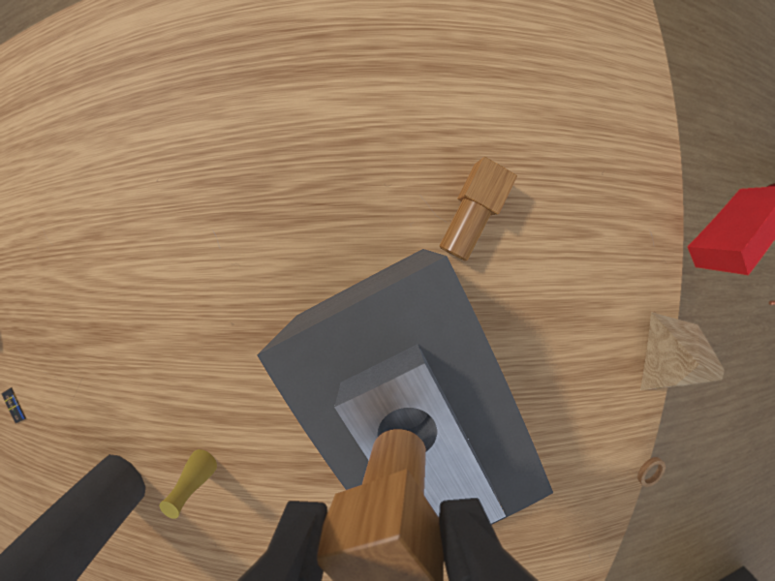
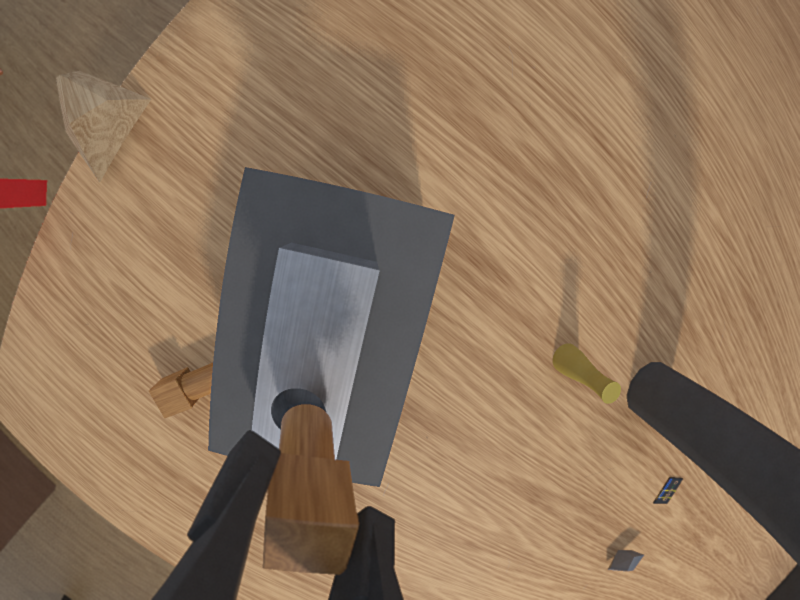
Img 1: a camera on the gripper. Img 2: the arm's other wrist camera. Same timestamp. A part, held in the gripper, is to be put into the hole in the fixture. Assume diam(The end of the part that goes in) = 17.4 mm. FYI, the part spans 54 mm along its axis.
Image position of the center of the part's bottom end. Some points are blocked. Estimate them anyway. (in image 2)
(306, 424)
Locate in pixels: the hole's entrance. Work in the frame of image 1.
(407, 434)
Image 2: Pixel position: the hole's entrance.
(298, 413)
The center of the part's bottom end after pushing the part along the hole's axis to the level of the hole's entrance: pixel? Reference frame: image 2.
(309, 414)
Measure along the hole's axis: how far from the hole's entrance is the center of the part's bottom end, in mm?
7.1 mm
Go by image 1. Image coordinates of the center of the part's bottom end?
(399, 450)
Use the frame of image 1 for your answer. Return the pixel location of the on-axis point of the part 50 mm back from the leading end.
(380, 565)
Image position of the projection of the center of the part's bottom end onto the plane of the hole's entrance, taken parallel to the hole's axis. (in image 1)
(398, 440)
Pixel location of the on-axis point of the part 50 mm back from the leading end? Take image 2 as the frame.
(307, 537)
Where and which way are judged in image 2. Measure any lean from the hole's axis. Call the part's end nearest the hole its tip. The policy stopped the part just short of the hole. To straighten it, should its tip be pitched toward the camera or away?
Its tip should be pitched away from the camera.
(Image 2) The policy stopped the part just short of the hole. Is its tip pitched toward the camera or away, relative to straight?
Its tip is pitched toward the camera.
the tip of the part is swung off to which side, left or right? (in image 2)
left
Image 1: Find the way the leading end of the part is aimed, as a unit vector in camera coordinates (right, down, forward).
[0.11, -0.15, 0.98]
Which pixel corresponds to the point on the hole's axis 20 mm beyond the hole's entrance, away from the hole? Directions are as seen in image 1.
(412, 466)
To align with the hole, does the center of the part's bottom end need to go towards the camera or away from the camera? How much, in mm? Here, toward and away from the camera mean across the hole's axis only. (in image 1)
towards, 2.0 mm
